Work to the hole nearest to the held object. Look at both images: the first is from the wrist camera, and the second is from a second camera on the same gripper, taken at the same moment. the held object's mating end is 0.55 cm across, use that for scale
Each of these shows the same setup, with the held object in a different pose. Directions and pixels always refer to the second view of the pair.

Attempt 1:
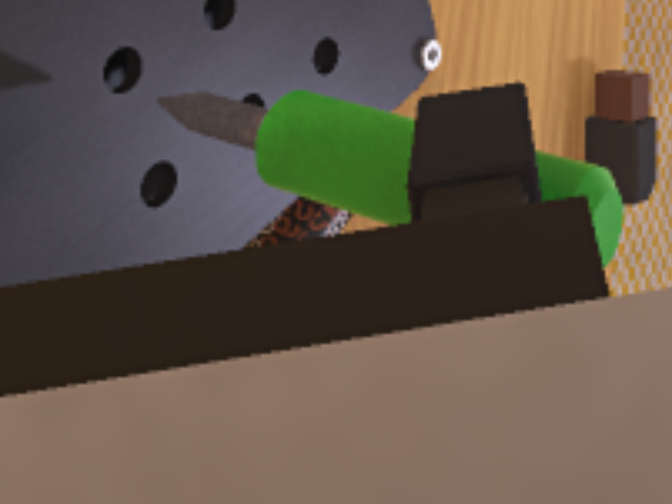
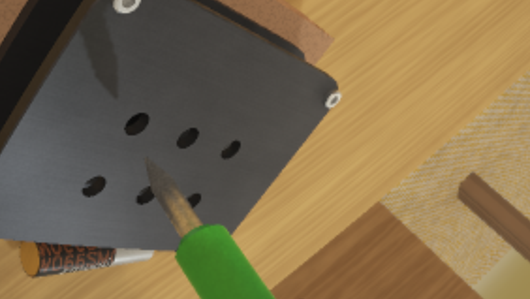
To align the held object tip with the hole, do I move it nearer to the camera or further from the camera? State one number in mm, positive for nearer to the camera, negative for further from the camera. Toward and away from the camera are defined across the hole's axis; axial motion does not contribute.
-1
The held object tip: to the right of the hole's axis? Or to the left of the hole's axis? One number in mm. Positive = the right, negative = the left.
-3

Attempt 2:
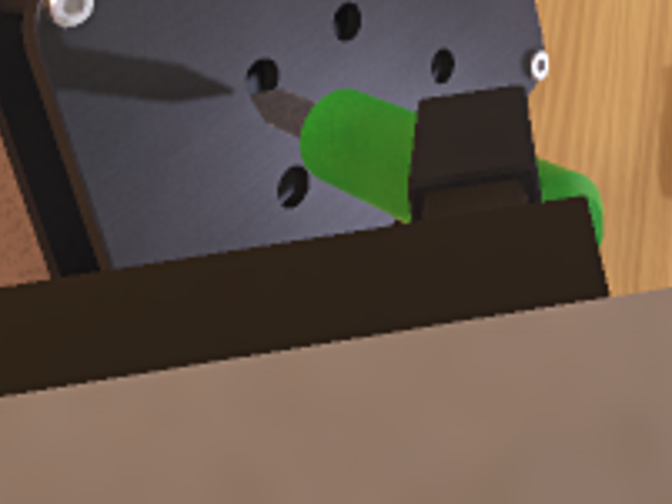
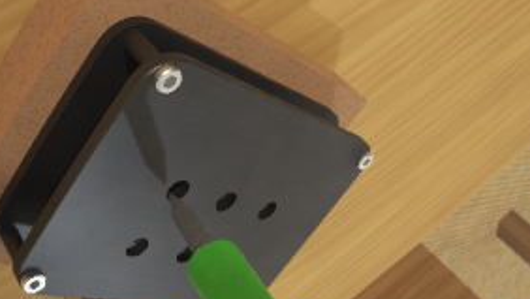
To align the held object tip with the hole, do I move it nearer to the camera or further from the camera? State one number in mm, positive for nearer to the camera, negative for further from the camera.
-3
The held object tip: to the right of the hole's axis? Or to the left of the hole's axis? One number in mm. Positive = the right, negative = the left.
-2

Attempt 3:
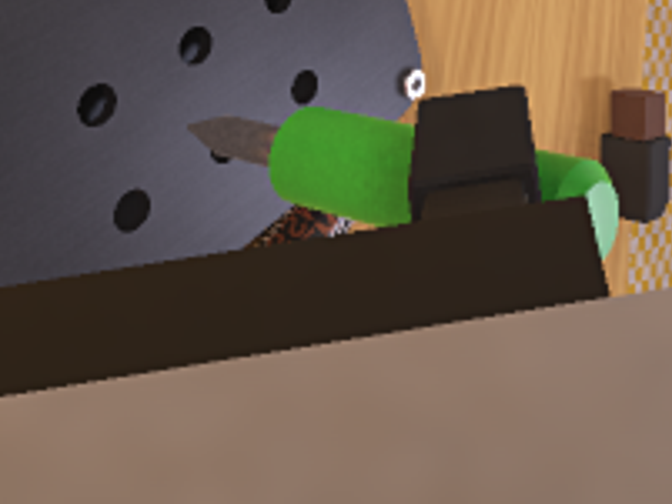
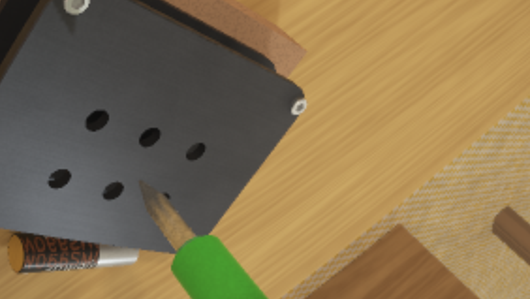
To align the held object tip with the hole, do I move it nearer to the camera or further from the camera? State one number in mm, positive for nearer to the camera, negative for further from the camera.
0
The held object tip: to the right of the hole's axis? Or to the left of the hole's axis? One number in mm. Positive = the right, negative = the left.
0

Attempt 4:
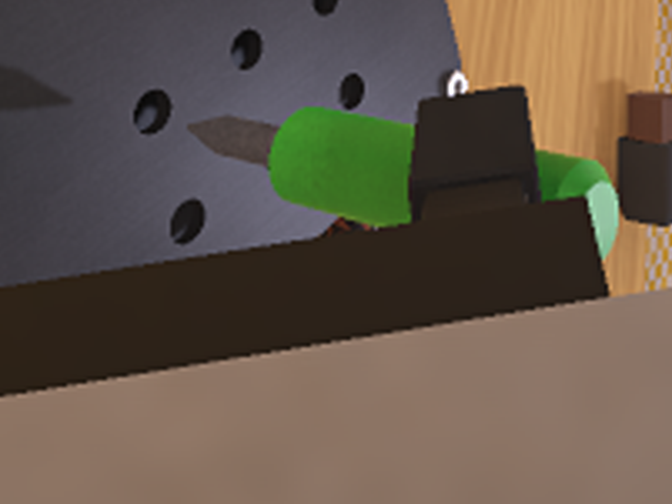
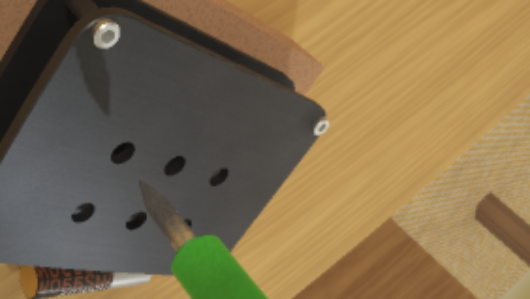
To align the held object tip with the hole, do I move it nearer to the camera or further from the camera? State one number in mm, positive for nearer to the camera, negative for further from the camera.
-2
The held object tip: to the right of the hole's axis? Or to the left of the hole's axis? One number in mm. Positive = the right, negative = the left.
-1

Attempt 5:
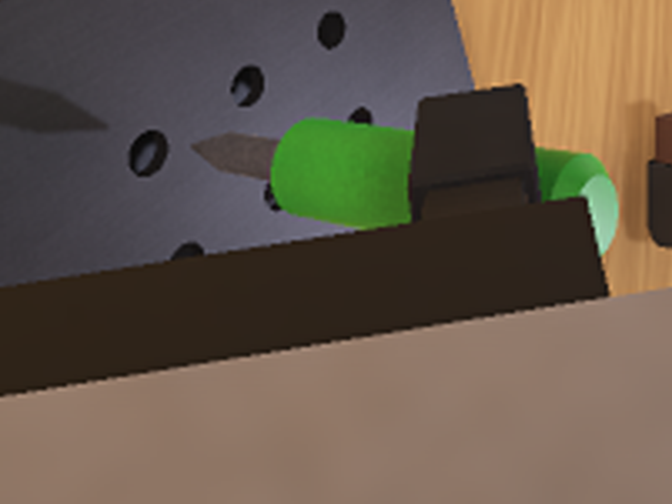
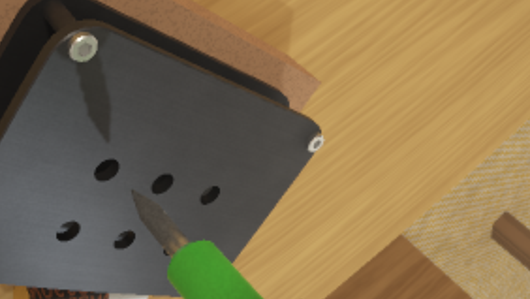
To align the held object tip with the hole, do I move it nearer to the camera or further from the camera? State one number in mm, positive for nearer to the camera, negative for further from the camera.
2
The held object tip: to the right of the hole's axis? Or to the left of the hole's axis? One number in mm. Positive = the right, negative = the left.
2
